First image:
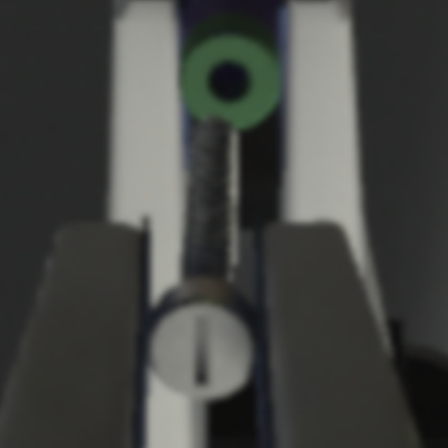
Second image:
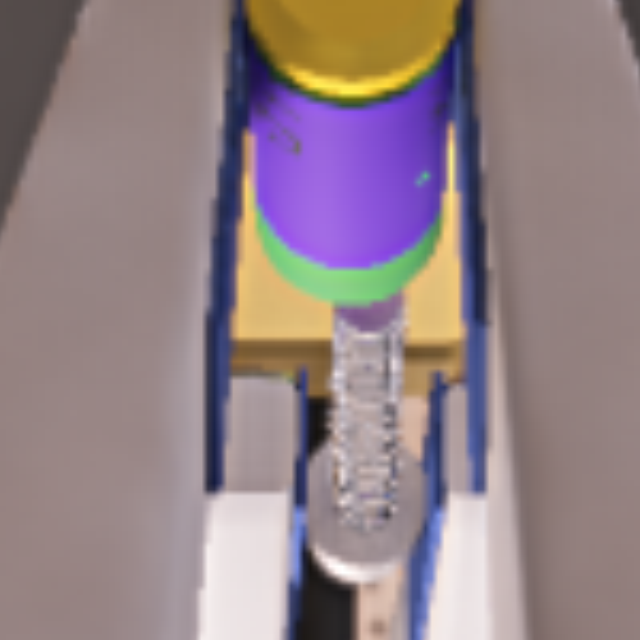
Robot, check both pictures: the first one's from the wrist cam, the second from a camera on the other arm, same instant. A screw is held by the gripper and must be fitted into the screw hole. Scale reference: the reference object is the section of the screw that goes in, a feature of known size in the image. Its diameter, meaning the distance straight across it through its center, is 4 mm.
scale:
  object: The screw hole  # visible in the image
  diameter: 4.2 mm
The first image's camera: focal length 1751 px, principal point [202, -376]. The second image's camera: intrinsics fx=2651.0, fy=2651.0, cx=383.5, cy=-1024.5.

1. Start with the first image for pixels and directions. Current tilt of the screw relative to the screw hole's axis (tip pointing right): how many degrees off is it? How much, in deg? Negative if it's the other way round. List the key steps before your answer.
Tip at [214, 136]
30 mm back along its center line: [202, 344]
If it were straight, that would be at [202, 344]
The difference has a component of 0.0 px left
At about 14.69 px/mm, that's 0.0 / 14.69 = 0.0 mm
Its tail end leans asin(0.0 / 30) = 0° that way
=> 0
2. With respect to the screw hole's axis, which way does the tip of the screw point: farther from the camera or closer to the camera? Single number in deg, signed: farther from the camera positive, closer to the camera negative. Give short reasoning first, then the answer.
Tip at [214, 136]
30 mm back along its center line: [202, 344]
If it were straight, that would be at [202, 344]
The difference has a component of 0.0 px farther from the camera
At about 13.46 px/mm, that's 0.0 / 13.46 = 0.0 mm
Its tail end leans asin(0.0 / 30) = 0° that way
=> 0
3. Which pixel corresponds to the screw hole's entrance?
[229, 81]
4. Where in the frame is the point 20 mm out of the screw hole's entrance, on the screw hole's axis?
[224, 192]
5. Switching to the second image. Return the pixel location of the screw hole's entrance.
[349, 209]
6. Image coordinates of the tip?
[369, 297]
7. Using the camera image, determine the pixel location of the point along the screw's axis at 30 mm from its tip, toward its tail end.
[364, 508]
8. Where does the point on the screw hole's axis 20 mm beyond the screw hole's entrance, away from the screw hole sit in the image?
[347, 371]
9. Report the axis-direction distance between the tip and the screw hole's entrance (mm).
10.6 mm
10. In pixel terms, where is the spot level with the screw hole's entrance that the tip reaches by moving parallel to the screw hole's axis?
[371, 208]
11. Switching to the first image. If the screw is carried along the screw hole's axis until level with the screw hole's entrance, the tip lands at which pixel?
[217, 81]
